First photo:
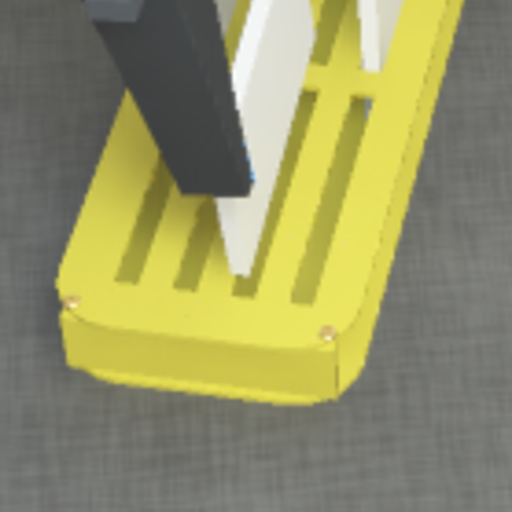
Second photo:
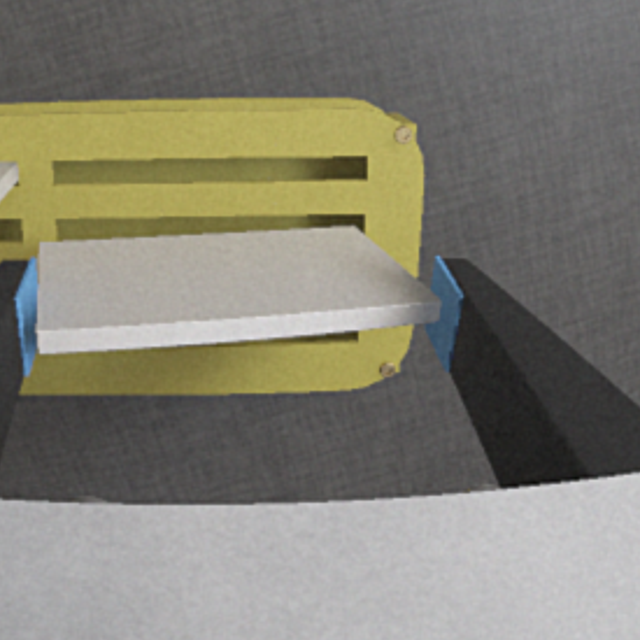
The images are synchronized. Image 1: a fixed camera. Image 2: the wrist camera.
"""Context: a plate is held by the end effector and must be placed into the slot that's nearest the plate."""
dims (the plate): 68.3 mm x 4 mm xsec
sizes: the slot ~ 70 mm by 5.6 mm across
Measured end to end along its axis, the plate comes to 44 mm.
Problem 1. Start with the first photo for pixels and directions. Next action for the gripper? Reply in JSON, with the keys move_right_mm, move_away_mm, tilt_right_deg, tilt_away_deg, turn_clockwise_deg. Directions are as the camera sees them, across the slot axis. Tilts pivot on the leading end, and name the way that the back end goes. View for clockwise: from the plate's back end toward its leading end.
{"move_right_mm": -0.2, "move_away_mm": -2.2, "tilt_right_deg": 3, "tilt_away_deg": 9, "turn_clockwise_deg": -1}
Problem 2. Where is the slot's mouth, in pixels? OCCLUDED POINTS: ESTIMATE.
[276, 188]
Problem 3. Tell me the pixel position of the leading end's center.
[274, 153]
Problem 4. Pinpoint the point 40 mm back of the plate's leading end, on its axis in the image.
[254, 42]
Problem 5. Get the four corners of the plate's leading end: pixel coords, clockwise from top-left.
[298, 35], [315, 37], [249, 276], [231, 274]
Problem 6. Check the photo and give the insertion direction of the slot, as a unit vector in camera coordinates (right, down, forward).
[0.00, 0.65, 0.76]
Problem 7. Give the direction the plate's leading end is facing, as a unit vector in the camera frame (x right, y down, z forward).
[0.03, 0.52, 0.85]
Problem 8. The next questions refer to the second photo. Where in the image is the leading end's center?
[202, 243]
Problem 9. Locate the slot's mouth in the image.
[211, 228]
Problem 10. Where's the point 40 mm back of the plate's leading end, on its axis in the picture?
[245, 319]
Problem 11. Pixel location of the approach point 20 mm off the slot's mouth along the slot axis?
[213, 258]
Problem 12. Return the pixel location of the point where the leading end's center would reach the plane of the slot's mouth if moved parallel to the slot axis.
[201, 230]
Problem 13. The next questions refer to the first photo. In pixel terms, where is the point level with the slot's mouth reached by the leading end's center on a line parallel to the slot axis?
[277, 181]
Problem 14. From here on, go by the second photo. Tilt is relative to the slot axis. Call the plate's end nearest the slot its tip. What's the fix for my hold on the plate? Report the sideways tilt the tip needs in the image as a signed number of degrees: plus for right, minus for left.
10°
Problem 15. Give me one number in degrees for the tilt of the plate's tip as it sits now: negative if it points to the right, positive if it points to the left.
+10°
